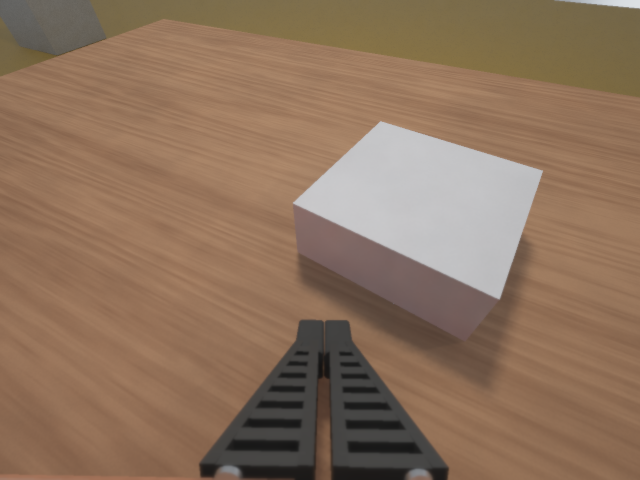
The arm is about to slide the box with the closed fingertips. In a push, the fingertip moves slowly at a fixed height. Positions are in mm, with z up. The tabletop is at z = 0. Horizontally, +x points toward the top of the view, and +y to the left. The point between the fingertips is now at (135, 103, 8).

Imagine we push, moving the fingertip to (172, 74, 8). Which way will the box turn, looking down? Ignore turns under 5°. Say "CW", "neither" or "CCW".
neither

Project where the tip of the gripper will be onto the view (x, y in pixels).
(381, 260)

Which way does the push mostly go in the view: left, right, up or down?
up

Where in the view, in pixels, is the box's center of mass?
(415, 212)

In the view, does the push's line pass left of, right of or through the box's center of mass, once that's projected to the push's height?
Through it

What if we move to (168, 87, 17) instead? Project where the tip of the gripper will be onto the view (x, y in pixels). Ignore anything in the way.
(357, 256)
